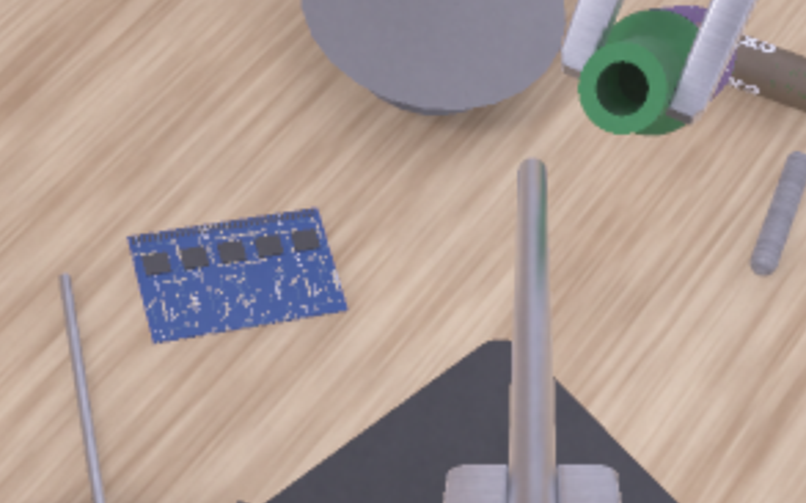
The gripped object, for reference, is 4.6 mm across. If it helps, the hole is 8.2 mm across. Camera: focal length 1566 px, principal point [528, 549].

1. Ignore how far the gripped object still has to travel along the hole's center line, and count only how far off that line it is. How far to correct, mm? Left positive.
-13.7 mm
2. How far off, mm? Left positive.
13.7 mm
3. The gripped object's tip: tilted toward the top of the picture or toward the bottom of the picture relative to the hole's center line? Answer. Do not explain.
up
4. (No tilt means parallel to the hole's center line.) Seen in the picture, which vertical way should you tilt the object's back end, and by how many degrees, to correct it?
Up, 9°
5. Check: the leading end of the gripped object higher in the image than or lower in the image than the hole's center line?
lower
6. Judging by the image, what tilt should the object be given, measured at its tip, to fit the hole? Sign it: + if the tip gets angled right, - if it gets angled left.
10°
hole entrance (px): [622, 88]
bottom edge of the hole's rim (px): [621, 116]
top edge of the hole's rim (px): [622, 61]
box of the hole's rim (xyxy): [595, 61, 648, 116]
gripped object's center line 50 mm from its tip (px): [532, 274]
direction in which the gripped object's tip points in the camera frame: [0.00, -0.48, 0.88]
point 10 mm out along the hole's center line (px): [614, 92]
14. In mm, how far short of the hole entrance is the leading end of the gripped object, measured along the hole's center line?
Unclear when looking along the axis: probably 0 to 9 mm. A side view would help.
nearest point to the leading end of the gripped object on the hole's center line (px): [620, 89]
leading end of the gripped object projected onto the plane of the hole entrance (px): [534, 170]
